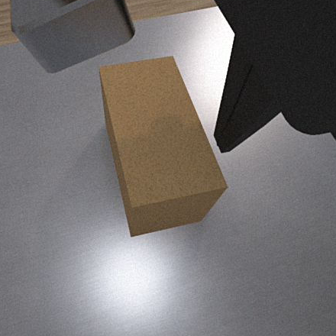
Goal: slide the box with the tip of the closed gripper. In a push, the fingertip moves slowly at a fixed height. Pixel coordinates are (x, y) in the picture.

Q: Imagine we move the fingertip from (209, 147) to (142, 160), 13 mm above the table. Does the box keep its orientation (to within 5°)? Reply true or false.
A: true
